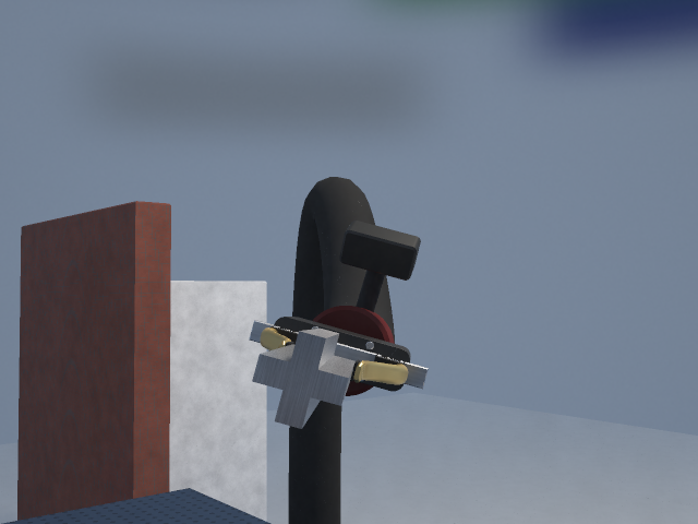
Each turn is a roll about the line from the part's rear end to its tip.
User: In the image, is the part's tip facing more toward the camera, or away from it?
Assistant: toward
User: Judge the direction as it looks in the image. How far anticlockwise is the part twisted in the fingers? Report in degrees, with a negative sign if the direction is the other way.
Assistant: 0
